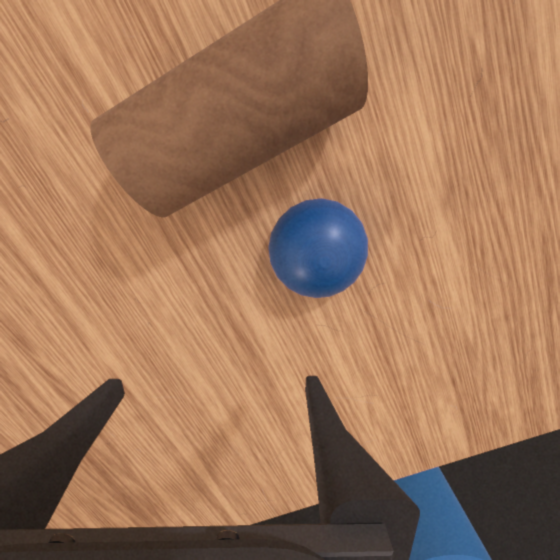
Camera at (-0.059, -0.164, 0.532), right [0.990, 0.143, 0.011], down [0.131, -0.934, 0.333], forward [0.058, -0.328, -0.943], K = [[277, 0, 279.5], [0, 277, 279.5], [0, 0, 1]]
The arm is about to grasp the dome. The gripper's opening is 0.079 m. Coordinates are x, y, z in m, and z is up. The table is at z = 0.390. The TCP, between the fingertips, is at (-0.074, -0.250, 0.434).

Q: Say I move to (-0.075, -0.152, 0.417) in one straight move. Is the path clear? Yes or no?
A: No
